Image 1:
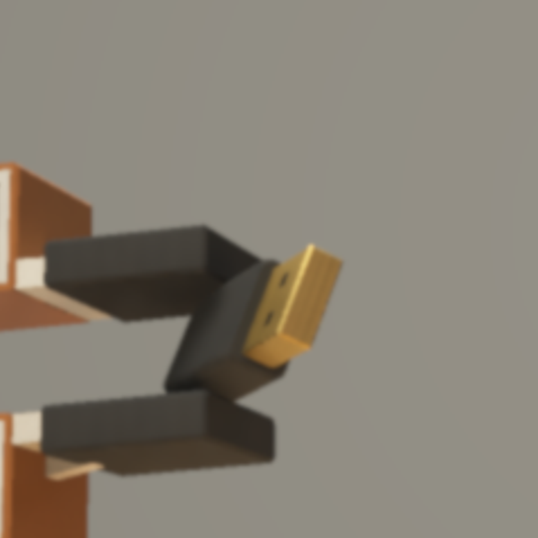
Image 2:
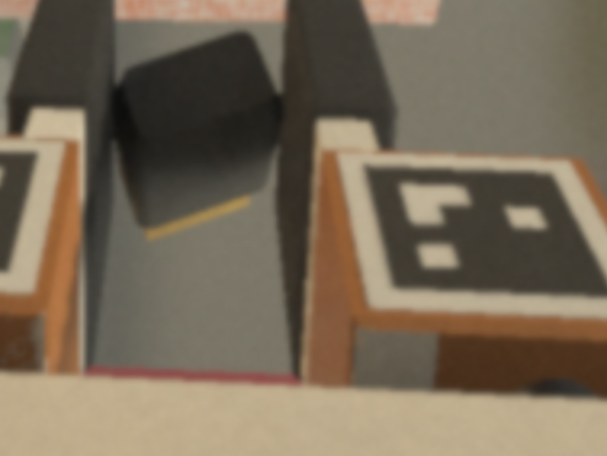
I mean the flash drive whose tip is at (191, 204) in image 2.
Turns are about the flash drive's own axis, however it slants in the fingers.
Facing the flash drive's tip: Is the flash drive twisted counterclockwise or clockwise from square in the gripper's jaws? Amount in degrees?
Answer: 21° clockwise

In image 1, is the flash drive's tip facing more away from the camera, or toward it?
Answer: Toward

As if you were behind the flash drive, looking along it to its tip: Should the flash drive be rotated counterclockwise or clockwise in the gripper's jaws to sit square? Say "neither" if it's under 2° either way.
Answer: Clockwise

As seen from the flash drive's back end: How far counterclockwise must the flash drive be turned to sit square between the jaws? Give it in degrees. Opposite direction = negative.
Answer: -21
